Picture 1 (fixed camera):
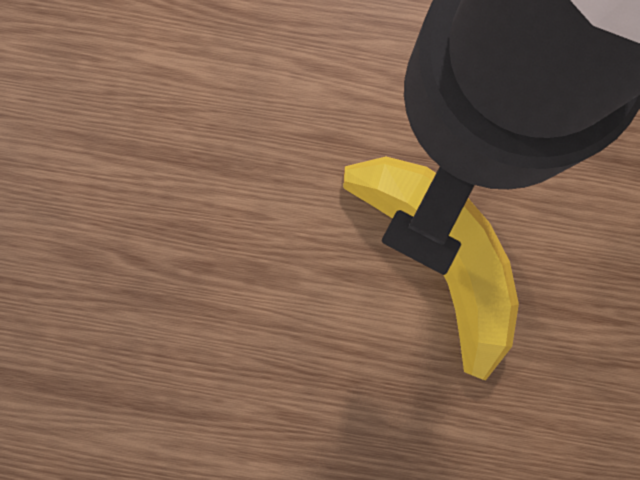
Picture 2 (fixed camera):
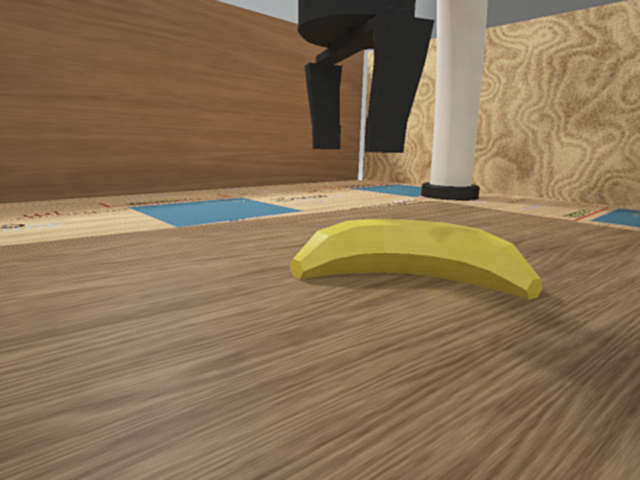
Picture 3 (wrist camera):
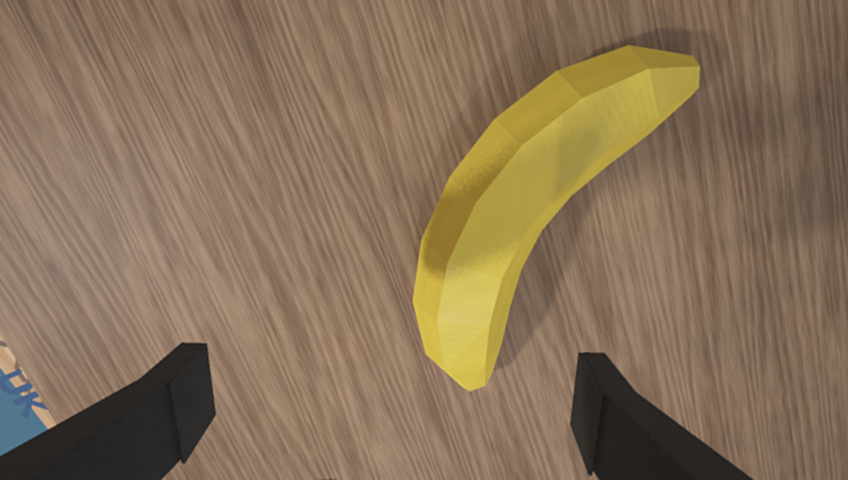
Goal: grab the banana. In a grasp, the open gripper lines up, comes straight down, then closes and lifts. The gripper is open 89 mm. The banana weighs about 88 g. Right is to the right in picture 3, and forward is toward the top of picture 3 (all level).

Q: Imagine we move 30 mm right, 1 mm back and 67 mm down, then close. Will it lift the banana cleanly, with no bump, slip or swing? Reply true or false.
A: true

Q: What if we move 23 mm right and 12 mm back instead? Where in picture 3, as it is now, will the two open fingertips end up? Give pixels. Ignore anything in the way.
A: (307, 423) and (661, 432)
